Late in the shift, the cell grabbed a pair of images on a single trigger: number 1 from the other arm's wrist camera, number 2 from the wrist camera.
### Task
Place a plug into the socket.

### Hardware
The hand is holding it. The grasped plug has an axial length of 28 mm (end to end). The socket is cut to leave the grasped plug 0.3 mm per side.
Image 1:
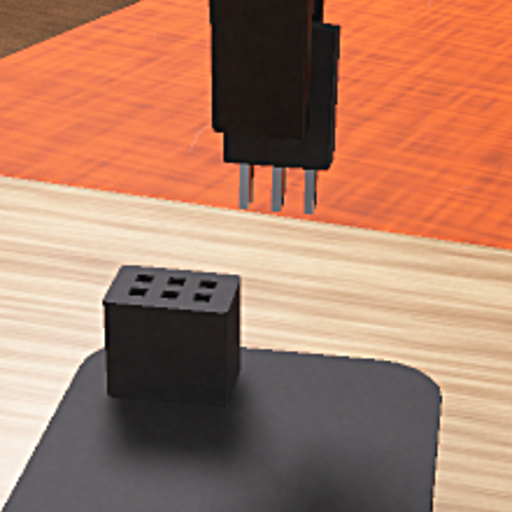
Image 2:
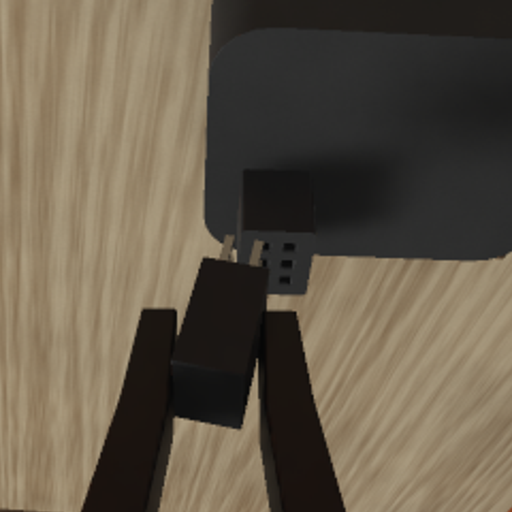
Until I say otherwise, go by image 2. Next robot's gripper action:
Swing the plug's tail end 11° right, pivoting on its leading end. Shift the plug 5.8 mm right and 16.1 mm farther from the camera. Then slide it straight in.
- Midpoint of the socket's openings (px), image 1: x=173, y=288
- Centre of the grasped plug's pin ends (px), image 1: x=278, y=208
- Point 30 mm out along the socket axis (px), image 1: x=168, y=102
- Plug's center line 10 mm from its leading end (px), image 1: x=280, y=144
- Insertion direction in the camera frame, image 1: [-0.09, 0.83, 0.55]
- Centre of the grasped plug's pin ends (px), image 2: x=243, y=260
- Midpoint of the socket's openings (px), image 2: x=275, y=264
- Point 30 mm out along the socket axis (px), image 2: x=279, y=396
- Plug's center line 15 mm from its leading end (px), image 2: x=225, y=328
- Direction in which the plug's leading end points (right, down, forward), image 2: [0.20, -0.71, 0.67]
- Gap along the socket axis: 12.2 mm
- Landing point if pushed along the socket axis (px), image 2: x=243, y=209
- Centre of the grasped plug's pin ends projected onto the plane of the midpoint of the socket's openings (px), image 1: x=276, y=278
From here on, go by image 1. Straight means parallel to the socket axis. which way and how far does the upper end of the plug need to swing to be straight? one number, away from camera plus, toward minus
-11°
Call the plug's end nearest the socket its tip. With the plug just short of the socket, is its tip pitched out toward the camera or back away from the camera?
Out toward the camera
